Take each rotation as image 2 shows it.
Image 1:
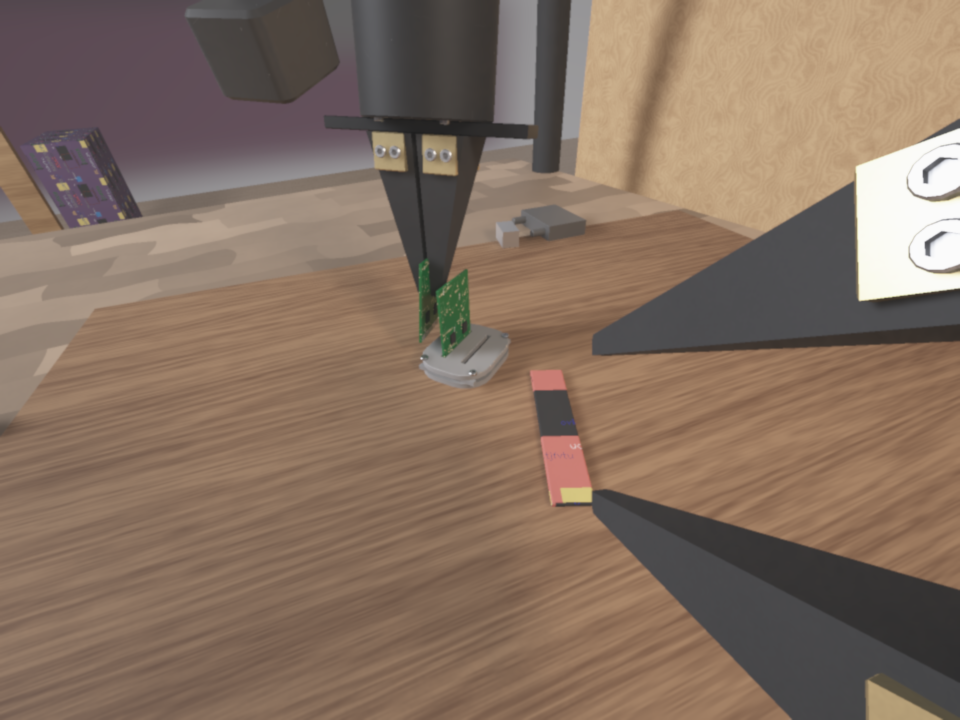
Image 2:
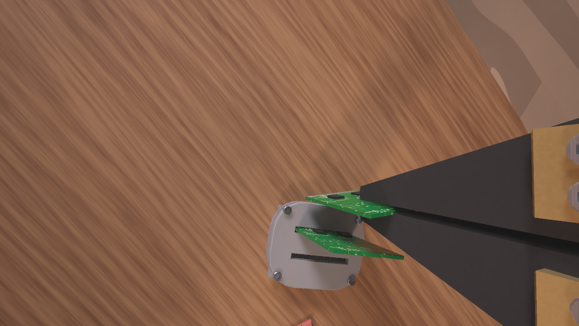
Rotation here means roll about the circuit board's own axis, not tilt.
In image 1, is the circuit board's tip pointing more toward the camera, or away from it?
Away
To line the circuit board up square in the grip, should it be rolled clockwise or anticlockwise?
Clockwise
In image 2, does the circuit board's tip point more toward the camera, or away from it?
Away
